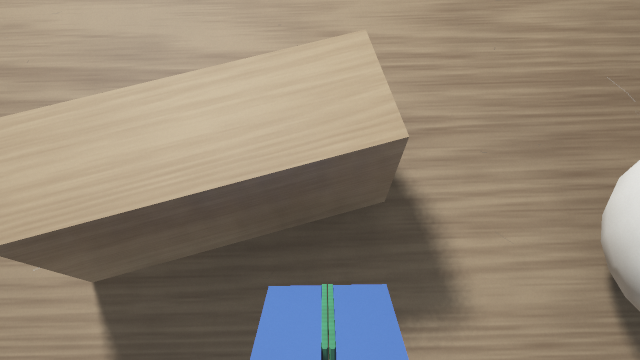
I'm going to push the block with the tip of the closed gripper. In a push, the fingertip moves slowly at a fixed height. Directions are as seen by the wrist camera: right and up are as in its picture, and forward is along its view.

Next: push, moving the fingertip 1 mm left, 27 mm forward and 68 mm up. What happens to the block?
It slides, and turns counterclockwise by about 35° (seen from above).
